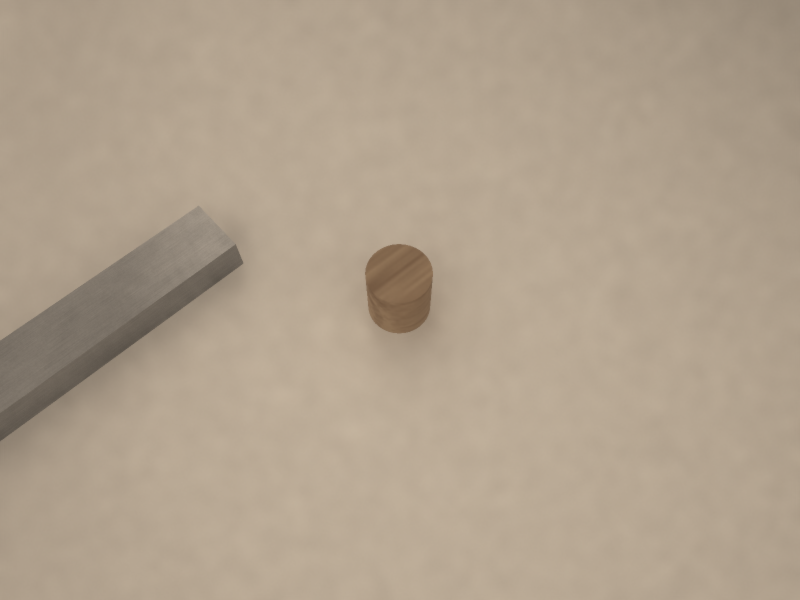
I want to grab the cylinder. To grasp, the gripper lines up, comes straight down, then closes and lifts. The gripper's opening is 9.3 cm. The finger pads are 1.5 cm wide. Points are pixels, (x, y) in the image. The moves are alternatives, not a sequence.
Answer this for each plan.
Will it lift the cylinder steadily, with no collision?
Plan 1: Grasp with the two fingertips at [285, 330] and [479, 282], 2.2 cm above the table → Yes
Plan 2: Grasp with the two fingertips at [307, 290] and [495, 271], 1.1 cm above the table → Yes
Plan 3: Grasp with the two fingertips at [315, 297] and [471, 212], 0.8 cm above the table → No
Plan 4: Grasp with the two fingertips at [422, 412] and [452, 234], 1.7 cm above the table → No
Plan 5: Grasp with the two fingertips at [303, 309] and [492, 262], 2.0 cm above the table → Yes
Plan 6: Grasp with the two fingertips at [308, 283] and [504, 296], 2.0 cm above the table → Yes
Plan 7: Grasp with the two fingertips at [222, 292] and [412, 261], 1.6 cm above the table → No
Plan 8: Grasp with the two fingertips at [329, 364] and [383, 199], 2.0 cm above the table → No
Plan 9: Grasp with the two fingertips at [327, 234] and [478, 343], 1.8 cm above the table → Yes
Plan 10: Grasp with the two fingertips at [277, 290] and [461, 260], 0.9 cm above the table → Yes
